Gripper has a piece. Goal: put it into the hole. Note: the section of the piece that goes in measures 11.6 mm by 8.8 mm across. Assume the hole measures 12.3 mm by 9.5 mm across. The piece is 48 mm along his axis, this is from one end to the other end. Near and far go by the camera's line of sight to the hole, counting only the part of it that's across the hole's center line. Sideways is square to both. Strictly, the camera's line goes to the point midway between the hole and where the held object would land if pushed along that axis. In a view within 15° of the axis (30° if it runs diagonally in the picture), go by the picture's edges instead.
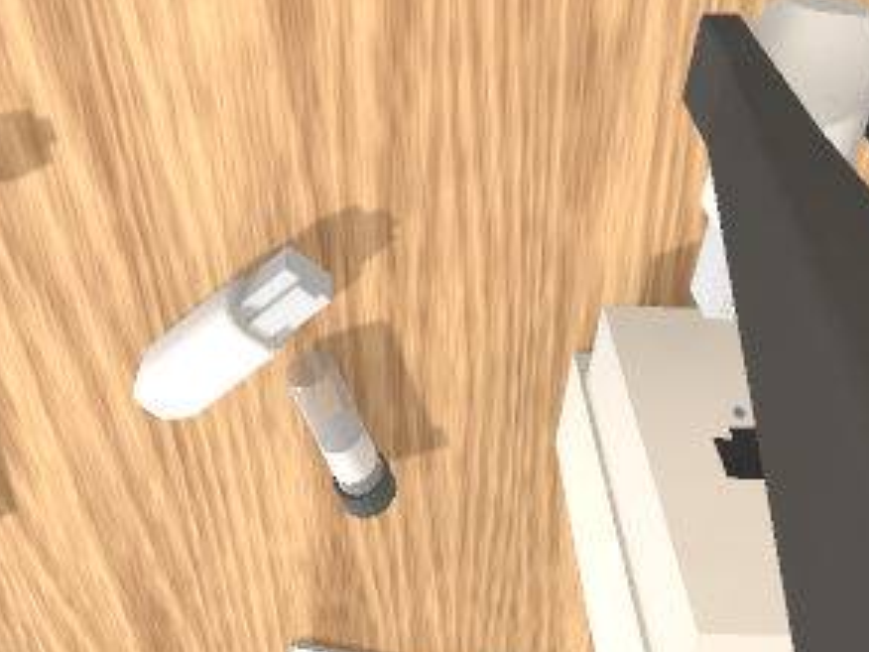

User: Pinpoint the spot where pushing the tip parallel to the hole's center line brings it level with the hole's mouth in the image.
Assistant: [694, 433]
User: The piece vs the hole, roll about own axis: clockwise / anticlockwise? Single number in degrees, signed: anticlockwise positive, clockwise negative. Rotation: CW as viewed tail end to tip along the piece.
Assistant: 0
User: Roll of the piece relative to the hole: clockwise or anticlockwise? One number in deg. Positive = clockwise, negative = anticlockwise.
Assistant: 0
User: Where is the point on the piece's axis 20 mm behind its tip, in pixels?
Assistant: [770, 190]
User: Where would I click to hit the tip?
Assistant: [734, 307]
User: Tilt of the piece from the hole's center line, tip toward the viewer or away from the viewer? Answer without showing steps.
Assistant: Toward
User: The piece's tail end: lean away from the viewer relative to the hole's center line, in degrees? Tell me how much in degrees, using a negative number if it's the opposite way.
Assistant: 9
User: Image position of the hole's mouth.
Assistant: [757, 458]
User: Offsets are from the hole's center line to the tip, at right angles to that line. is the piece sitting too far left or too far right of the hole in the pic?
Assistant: too far left
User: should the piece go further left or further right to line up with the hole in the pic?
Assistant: further right
